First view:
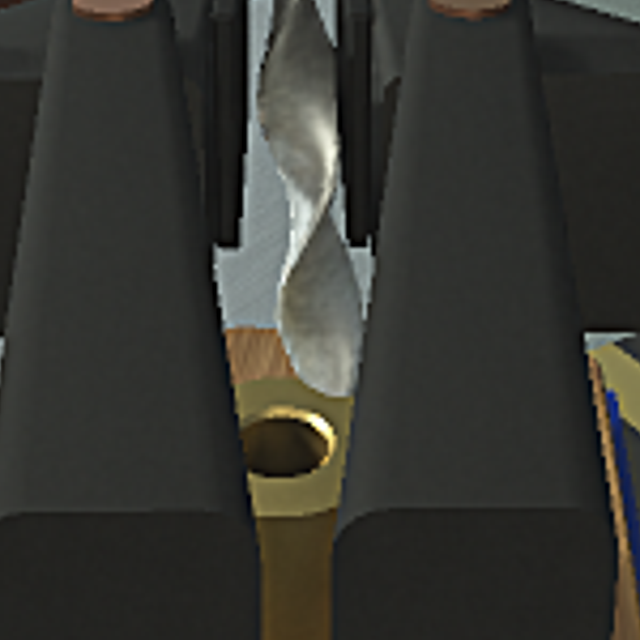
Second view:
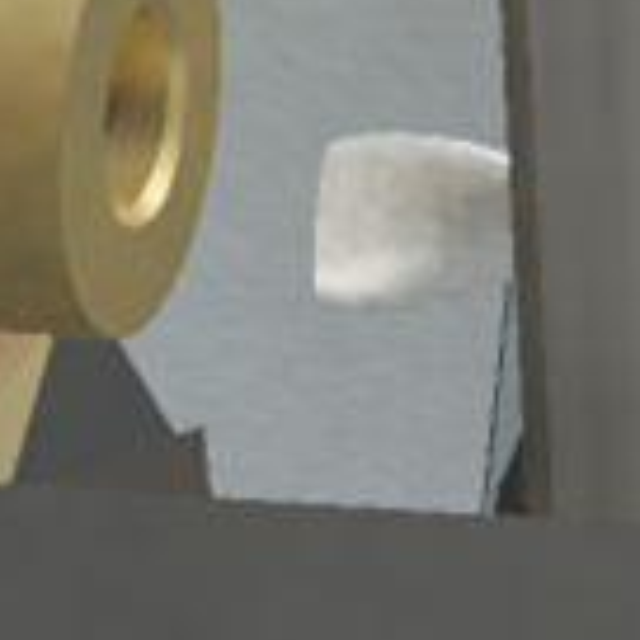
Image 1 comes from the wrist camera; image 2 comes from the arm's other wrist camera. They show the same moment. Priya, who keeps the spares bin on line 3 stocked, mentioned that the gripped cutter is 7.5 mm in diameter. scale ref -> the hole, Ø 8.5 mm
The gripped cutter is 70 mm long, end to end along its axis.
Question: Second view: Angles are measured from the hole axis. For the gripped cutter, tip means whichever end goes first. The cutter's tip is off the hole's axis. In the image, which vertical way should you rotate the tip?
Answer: Up
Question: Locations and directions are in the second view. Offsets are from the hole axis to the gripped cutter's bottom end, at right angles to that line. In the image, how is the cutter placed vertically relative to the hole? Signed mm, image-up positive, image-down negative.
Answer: -4.2 mm
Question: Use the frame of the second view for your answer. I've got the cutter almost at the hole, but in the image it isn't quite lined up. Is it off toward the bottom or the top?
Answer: bottom
